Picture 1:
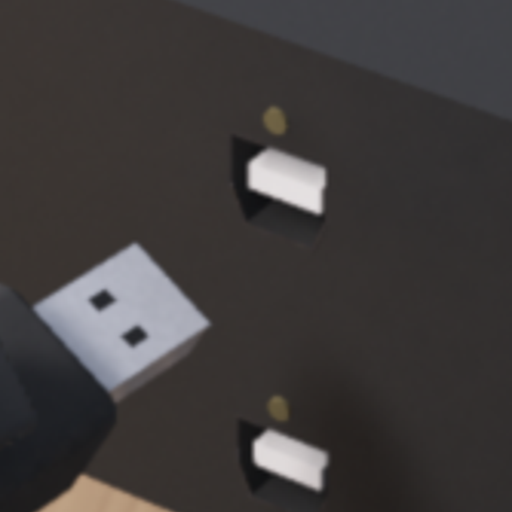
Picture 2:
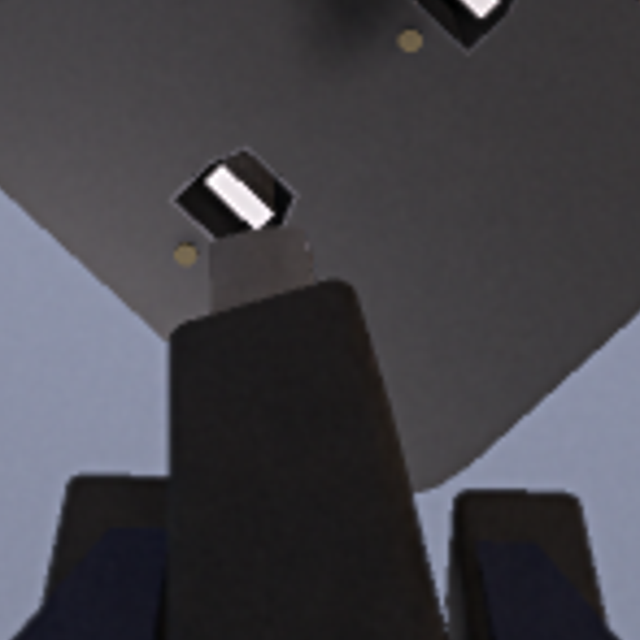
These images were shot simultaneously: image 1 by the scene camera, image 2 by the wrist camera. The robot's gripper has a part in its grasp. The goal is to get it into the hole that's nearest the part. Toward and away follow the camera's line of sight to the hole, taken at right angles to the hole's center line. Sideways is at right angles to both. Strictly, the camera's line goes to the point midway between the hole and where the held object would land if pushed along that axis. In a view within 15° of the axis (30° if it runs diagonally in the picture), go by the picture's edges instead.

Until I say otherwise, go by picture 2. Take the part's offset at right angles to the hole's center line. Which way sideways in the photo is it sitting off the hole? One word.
right
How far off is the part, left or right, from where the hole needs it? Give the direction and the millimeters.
2.6 mm right
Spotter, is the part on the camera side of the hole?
Yes
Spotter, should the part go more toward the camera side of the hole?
No
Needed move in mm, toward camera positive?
-1.3 mm
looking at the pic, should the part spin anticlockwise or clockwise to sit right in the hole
anticlockwise
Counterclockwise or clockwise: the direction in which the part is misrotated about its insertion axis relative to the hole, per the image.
clockwise
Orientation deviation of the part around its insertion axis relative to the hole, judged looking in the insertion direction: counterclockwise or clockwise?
clockwise
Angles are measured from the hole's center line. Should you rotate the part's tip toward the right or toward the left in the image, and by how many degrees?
Toward the right, 5.4°
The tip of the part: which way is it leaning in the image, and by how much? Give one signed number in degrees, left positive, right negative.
5.4°
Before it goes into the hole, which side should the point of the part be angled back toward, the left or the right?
It should be angled back toward the right.
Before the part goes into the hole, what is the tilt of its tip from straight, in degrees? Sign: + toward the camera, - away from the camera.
+4.7°
